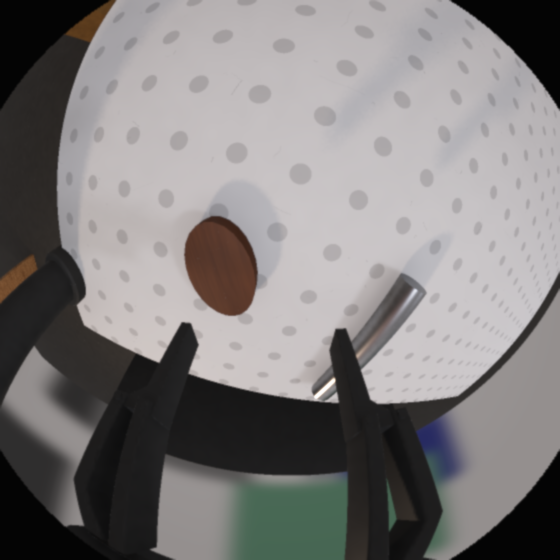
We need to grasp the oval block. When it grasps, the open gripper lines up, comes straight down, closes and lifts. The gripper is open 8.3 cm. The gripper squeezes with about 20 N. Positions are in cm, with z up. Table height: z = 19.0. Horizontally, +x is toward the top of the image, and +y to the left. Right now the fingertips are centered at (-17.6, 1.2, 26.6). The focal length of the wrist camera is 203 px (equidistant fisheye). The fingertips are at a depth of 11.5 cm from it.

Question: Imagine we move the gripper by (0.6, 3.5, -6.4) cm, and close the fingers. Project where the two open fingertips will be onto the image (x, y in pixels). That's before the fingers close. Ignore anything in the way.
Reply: (182, 273) and (276, 275)

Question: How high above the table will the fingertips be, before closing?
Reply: 1.2 cm

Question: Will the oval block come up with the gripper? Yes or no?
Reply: Yes
